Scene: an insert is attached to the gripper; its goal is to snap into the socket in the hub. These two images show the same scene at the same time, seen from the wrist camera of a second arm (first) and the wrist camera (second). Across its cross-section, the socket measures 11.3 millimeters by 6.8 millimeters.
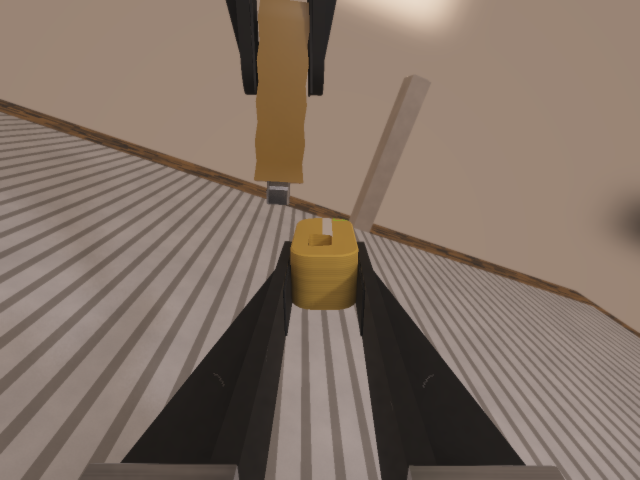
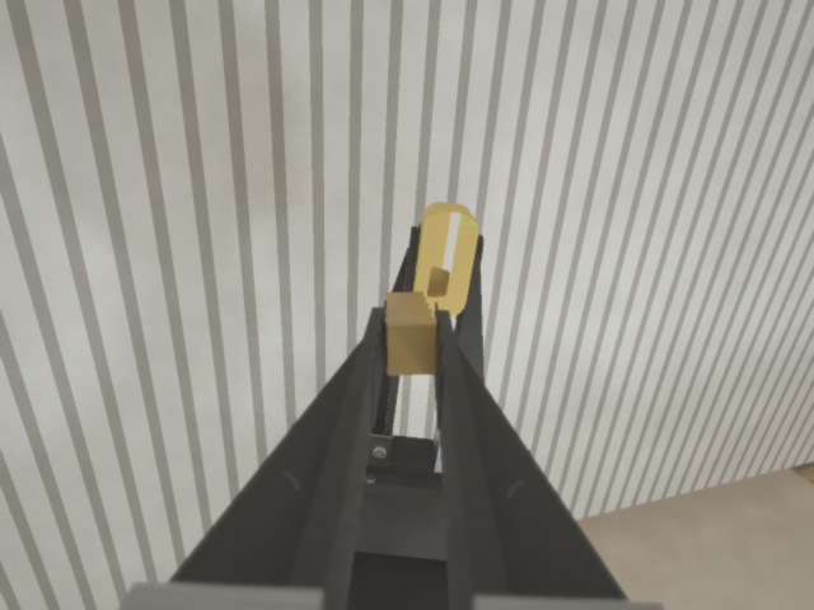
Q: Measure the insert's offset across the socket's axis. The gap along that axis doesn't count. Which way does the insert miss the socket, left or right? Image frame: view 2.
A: left
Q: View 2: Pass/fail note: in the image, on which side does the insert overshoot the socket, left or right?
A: Left
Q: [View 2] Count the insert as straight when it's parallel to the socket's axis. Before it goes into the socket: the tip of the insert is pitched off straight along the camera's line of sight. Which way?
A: Away from the lens
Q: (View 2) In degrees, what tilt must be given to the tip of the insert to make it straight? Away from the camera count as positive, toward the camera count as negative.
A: -10.3°
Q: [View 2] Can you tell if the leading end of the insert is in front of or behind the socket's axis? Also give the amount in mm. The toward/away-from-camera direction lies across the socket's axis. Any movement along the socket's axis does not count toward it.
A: behind, 4.6 mm
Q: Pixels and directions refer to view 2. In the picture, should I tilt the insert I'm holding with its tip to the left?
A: No
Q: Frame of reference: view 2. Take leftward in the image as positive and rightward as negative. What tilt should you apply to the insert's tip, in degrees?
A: -4.4°
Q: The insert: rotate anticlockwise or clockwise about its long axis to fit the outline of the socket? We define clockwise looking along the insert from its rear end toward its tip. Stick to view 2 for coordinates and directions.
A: clockwise
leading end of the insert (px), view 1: (277, 203)
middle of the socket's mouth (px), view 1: (320, 239)
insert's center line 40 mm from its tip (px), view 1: (283, 40)
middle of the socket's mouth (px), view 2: (438, 282)
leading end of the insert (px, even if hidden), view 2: (403, 308)
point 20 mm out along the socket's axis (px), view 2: (441, 304)
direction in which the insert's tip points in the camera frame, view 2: [-0.06, -0.23, 0.97]
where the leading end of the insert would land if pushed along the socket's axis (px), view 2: (404, 295)
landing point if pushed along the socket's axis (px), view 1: (279, 246)
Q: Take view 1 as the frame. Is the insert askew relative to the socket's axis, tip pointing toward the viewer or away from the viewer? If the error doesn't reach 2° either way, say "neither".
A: toward
